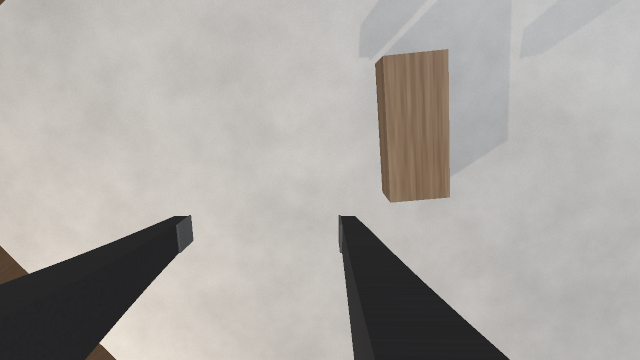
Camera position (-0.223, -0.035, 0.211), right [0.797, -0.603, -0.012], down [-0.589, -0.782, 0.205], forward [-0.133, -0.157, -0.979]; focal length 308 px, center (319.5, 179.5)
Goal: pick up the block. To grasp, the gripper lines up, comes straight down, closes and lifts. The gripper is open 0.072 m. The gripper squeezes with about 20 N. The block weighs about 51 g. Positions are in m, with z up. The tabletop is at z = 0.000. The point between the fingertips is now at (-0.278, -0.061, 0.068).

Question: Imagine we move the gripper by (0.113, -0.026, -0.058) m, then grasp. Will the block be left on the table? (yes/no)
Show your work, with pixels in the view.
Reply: Open fingertips: (388, 126) and (501, 125)
Their height above the table: 0.010 m
Way in: a finger hits the block at (392, 138).
Answer: yes
